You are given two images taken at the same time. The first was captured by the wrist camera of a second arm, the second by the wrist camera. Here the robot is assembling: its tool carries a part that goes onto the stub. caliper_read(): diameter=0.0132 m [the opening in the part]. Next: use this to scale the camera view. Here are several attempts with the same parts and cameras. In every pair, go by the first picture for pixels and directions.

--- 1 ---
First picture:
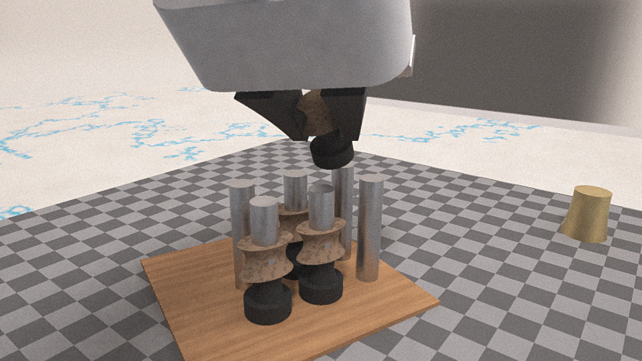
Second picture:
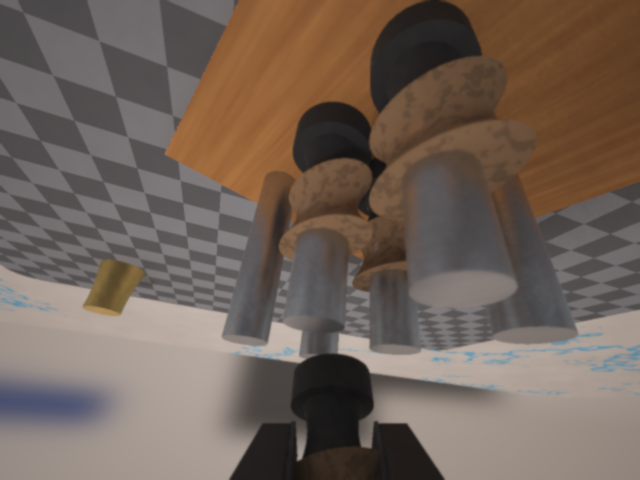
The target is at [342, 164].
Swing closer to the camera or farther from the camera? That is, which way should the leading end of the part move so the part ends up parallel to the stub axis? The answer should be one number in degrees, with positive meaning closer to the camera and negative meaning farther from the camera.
22
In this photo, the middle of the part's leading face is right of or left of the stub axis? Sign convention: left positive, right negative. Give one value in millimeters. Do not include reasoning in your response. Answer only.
5.3
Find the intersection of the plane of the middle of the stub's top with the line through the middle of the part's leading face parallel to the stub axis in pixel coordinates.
[333, 164]
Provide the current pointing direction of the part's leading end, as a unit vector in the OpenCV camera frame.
[0.19, 0.74, 0.65]
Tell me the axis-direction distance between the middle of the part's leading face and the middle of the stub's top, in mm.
5.0

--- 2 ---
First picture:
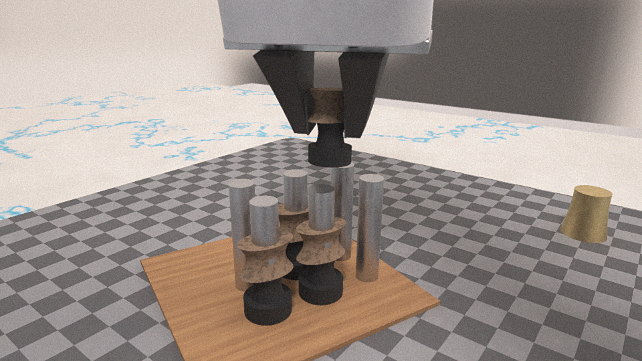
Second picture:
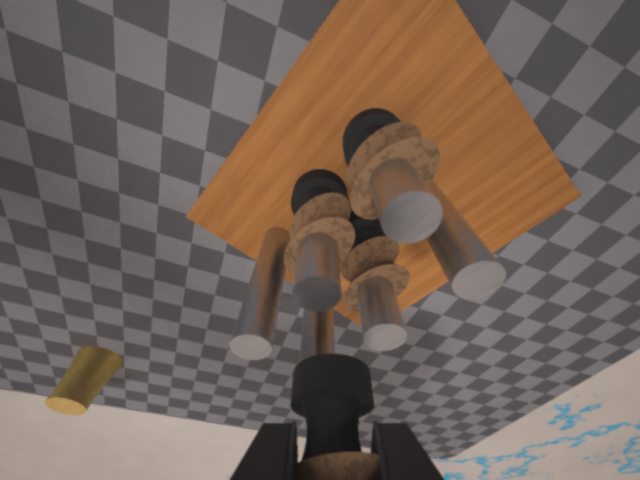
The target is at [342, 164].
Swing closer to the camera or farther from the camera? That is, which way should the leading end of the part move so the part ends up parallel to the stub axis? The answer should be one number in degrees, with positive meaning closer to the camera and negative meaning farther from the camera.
-4
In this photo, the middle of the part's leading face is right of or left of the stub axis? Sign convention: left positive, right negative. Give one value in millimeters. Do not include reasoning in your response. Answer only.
7.3
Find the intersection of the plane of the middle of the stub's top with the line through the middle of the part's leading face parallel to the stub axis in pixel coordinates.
[329, 169]
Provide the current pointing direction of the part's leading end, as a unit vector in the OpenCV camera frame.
[-0.03, 0.96, 0.28]
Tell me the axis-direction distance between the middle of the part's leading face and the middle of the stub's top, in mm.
4.0

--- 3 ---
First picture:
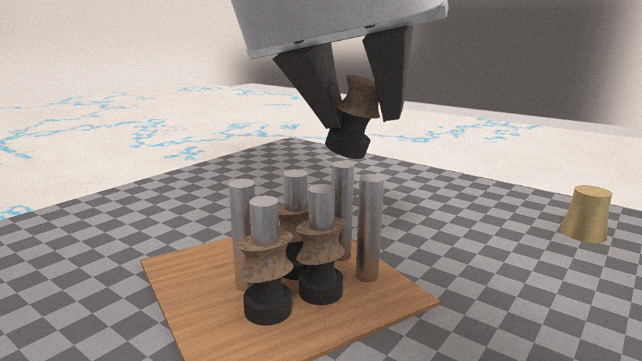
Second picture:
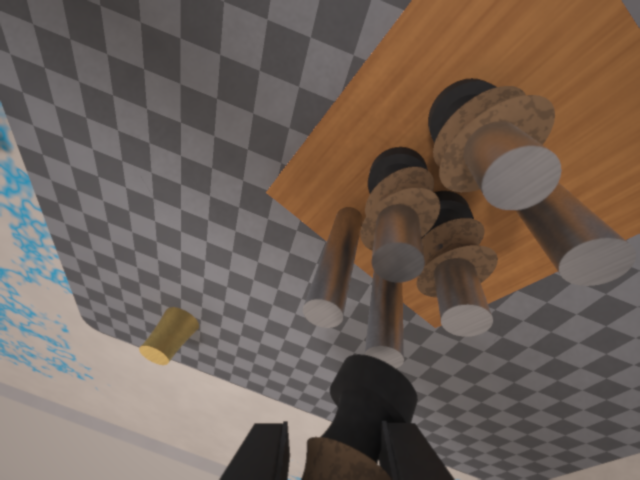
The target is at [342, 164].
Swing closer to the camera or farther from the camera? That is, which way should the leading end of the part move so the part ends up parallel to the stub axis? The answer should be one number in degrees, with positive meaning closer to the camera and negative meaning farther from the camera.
5
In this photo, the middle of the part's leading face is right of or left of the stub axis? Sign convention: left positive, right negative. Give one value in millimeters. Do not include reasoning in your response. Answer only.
-0.9
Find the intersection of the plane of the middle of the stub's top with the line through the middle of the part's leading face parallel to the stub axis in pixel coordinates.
[344, 165]
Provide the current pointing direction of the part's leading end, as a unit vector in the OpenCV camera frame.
[-0.30, 0.86, 0.41]
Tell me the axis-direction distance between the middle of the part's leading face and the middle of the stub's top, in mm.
9.3

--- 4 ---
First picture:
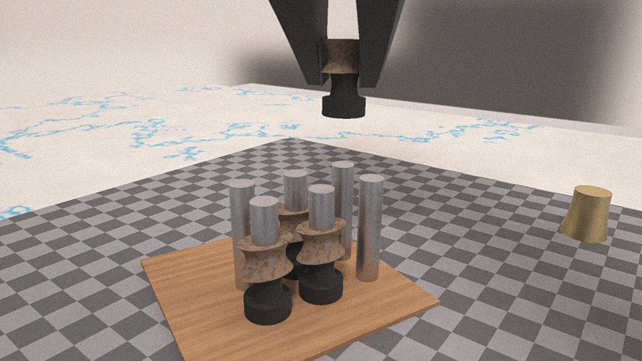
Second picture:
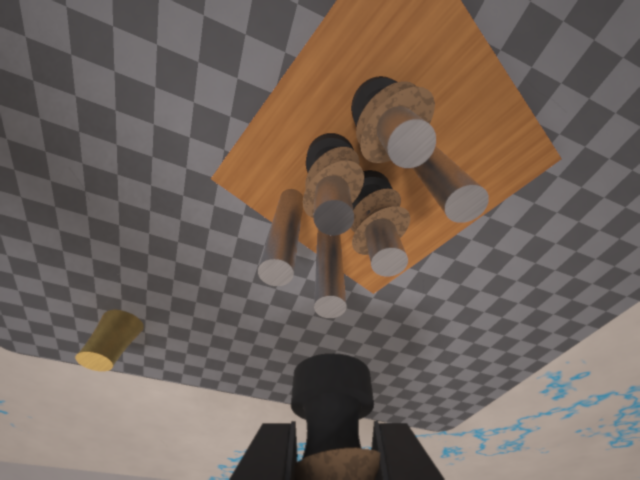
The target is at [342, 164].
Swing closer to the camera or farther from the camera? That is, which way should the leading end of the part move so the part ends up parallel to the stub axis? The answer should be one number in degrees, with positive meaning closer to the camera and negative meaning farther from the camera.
-1
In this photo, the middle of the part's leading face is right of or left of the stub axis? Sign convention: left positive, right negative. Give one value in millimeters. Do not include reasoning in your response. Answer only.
0.4
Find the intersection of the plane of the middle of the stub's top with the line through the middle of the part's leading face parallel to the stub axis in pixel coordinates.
[342, 165]
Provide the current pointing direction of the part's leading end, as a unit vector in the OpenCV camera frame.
[-0.02, 0.95, 0.32]
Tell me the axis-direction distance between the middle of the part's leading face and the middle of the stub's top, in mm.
28.3
